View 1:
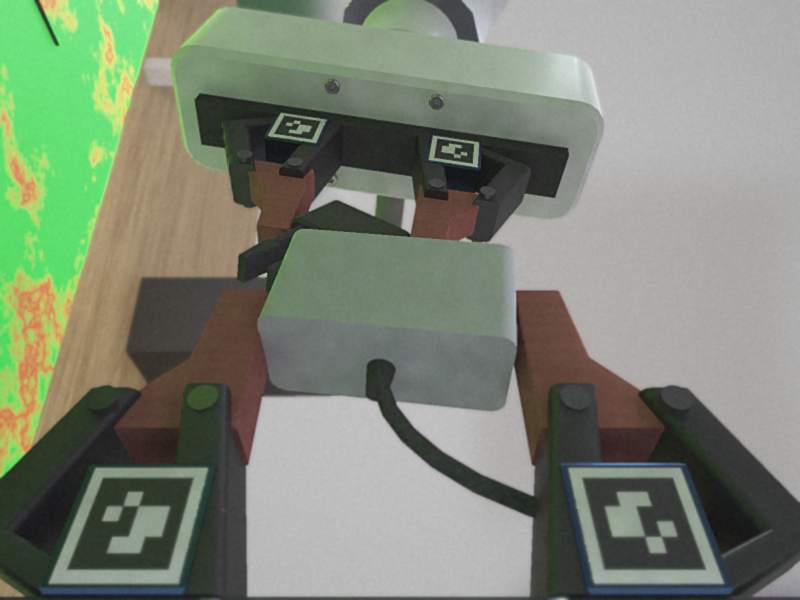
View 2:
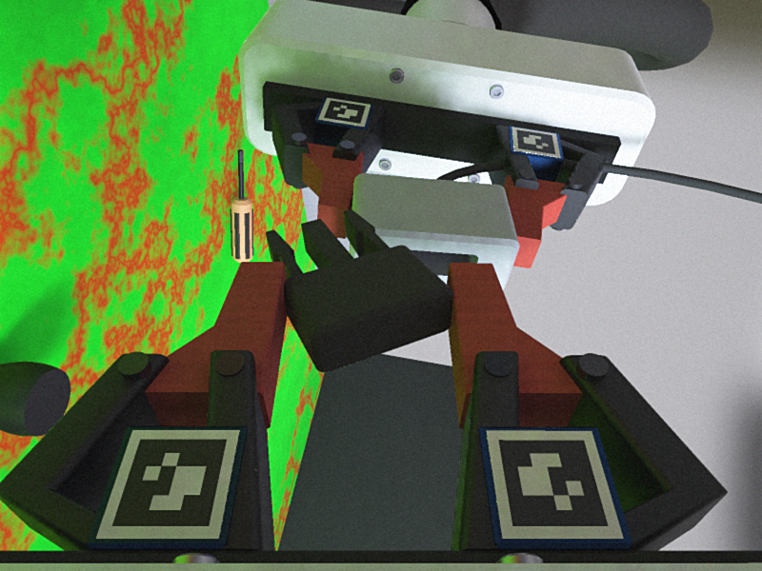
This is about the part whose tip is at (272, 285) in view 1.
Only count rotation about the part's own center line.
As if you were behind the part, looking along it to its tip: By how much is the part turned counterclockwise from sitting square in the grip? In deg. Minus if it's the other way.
5
